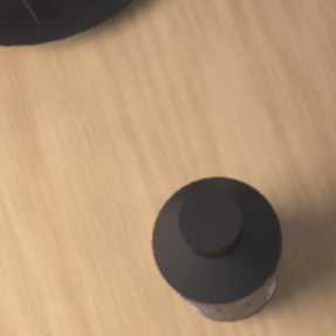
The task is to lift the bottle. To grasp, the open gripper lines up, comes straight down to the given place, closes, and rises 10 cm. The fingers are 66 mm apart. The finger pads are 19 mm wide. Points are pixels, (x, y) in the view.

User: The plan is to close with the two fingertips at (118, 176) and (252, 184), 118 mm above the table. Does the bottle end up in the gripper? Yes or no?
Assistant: No
